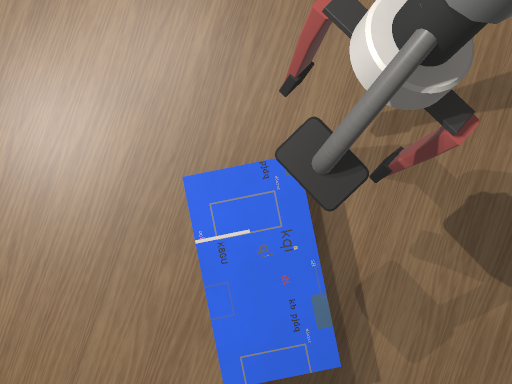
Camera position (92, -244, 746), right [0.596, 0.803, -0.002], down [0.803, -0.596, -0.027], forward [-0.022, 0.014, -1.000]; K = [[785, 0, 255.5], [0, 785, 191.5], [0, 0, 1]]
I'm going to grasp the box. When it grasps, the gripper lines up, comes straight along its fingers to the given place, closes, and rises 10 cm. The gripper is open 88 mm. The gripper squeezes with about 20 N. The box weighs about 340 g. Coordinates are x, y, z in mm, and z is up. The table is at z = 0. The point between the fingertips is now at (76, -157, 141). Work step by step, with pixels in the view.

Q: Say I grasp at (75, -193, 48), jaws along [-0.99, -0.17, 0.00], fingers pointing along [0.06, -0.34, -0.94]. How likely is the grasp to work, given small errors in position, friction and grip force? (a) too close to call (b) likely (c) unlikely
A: Open fingertips: (256, 129) and (328, 197)
Their height above the table: 48 mm
Way in: clear.
The fingers overlap it by 24 mm from their tips.
They meet a corner or a slope.
That's too steep for friction to hold.
Answer: c
